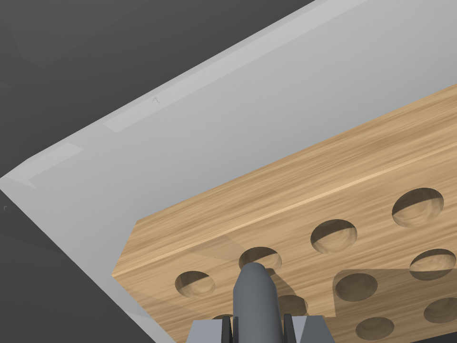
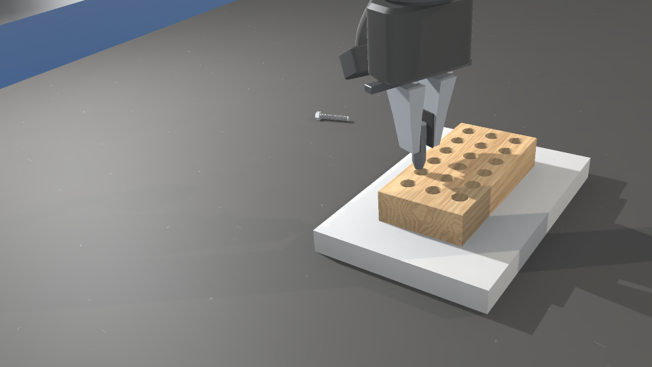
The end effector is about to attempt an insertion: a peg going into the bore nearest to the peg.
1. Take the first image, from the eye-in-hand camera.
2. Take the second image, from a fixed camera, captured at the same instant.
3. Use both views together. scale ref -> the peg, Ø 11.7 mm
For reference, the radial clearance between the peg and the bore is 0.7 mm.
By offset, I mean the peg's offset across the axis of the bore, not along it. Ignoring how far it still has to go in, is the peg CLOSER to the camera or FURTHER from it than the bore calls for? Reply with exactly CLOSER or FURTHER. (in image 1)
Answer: CLOSER
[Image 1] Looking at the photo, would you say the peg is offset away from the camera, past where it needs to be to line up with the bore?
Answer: No
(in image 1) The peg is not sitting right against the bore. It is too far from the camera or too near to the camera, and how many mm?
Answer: Too near to the camera, by 1.2 mm.
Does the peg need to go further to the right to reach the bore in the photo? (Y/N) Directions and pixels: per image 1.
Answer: Y
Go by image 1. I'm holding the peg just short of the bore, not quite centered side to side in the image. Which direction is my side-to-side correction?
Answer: Rightward.
